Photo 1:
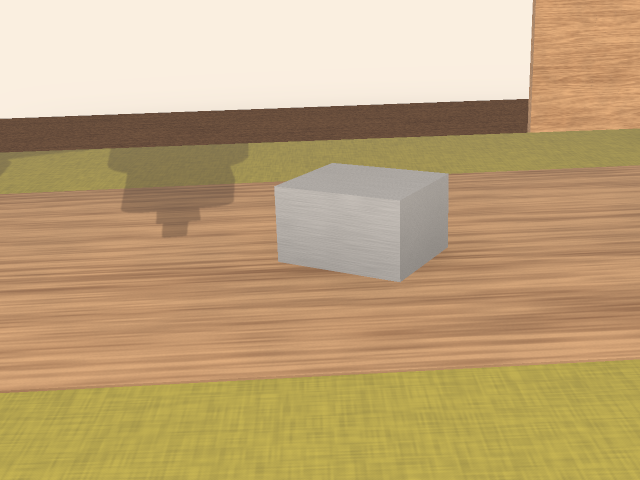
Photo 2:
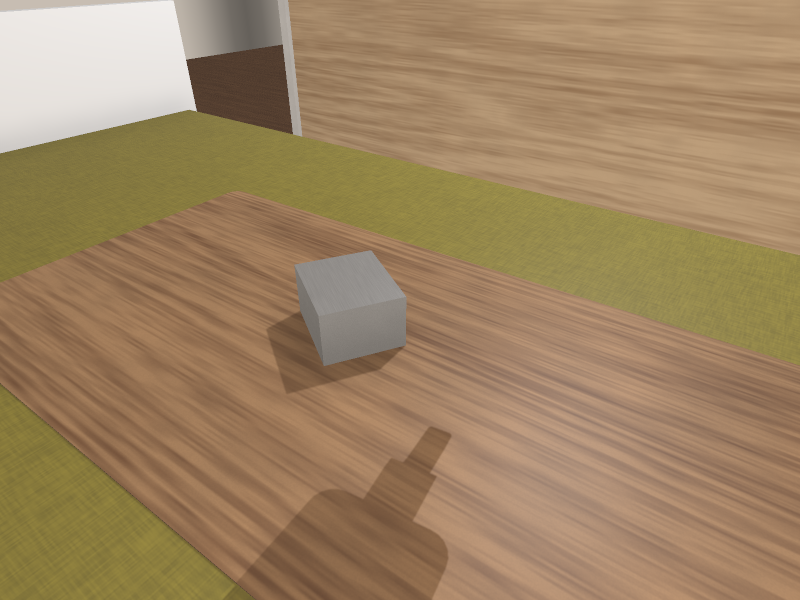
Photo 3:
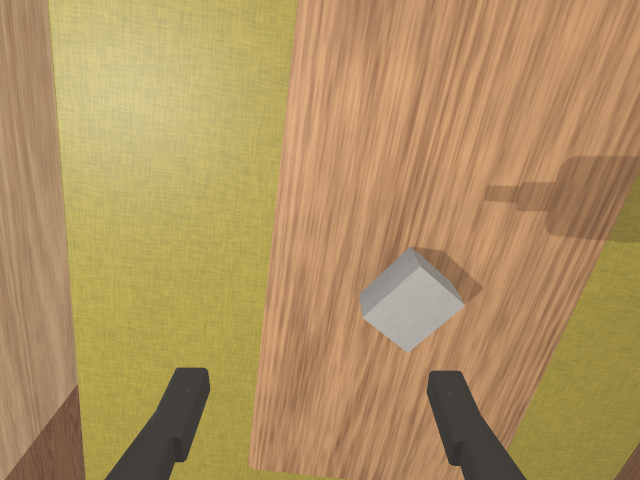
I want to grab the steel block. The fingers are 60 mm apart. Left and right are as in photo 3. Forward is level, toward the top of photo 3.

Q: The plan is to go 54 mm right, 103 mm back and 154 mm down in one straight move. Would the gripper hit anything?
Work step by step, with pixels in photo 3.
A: Path of the gripper's tip: [318, 380] to [395, 338]
Height above the table: 202 mm to 48 mm
Nothing is in the way.
Answer: No.
